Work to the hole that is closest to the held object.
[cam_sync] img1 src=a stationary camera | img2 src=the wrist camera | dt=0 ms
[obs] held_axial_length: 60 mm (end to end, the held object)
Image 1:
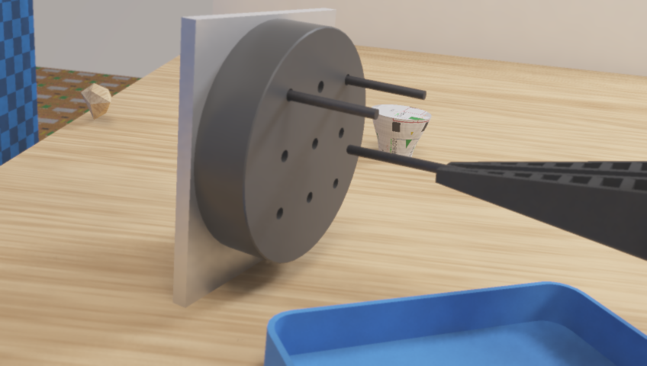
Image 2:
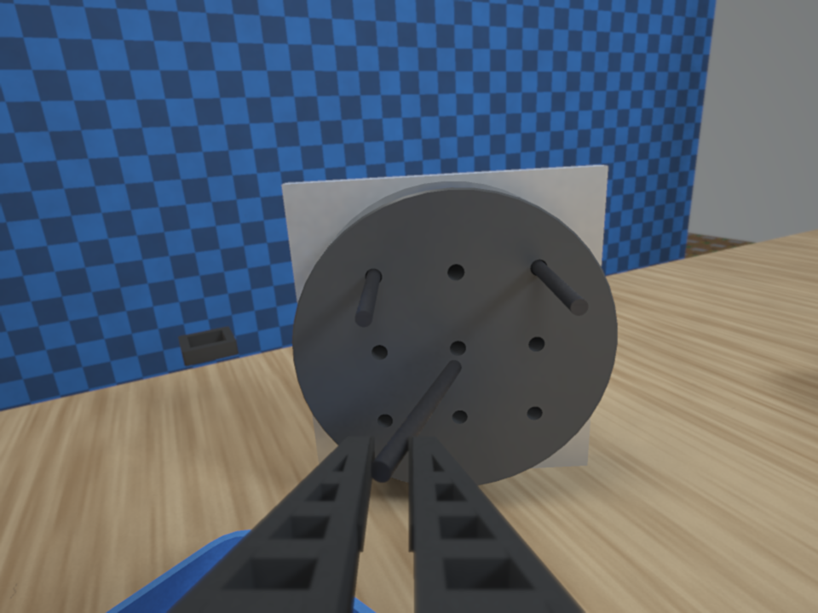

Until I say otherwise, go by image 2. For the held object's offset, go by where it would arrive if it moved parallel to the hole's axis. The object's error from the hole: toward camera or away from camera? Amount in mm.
Toward camera, 2.7 mm.

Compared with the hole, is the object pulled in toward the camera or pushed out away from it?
Pulled in

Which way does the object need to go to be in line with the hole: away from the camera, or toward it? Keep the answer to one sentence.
It needs to go away from the camera.

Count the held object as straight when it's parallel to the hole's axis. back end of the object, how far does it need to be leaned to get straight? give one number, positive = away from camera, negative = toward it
+10.6°

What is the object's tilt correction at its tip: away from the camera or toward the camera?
The tip needs 10.6° toward the camera.

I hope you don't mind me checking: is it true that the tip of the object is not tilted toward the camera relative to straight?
Yes

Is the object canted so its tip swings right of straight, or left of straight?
Right

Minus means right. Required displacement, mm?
-2.3 mm

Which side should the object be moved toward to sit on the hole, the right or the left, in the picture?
right
